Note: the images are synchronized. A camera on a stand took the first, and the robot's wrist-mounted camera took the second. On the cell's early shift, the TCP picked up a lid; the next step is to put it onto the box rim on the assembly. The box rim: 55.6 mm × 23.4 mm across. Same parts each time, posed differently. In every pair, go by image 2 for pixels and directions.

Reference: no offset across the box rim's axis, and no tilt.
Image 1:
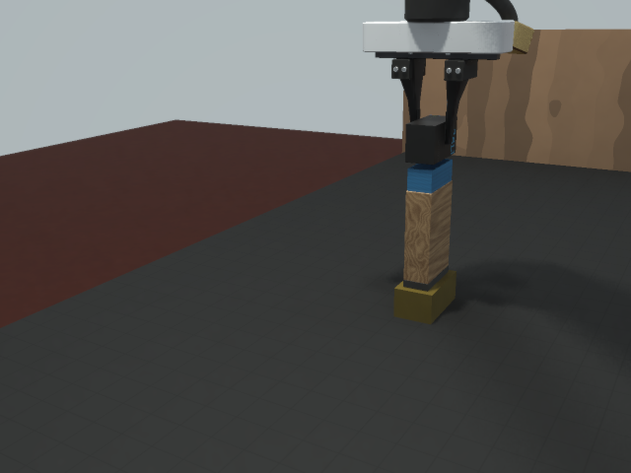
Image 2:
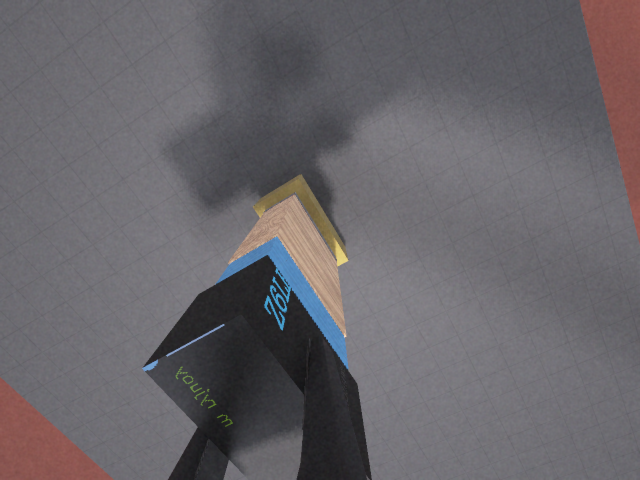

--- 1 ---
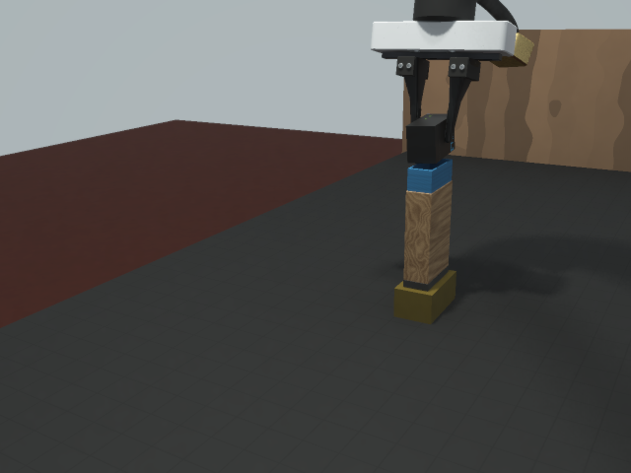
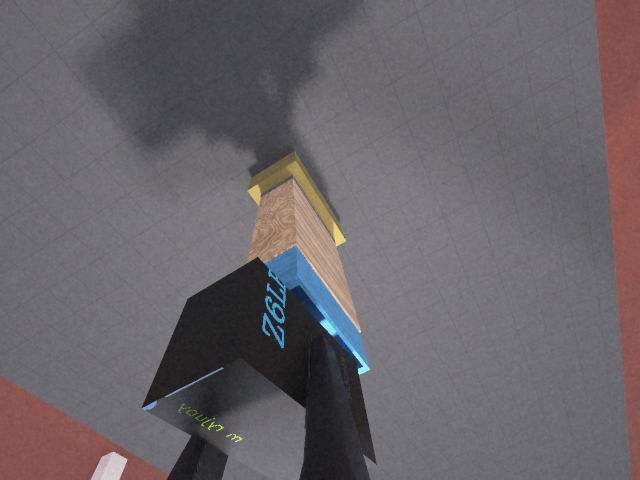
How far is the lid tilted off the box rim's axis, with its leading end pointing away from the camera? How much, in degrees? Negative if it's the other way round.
-4

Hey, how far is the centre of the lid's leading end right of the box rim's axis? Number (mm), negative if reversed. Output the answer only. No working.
-10.7
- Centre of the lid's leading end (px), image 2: (280,332)

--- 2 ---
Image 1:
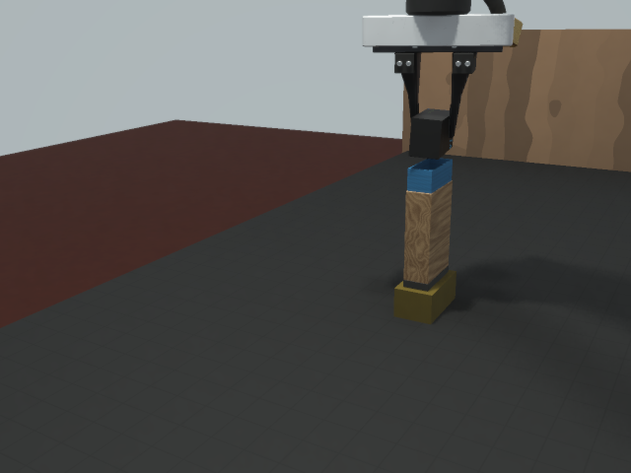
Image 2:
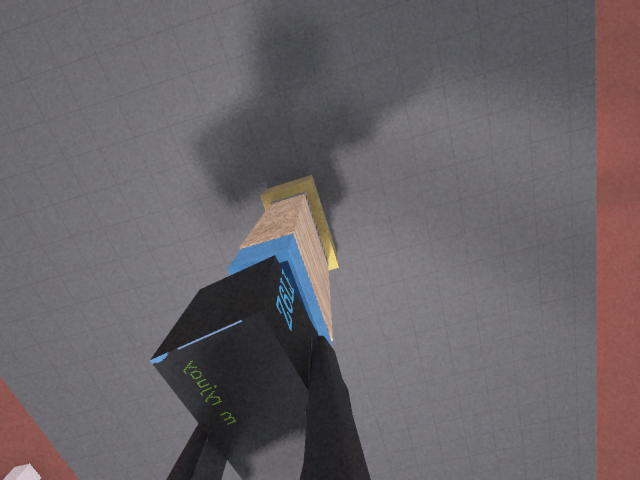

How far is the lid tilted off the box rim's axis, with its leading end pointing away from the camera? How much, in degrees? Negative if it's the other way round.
2

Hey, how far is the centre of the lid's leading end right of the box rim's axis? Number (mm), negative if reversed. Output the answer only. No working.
-0.2
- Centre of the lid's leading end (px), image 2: (279,342)
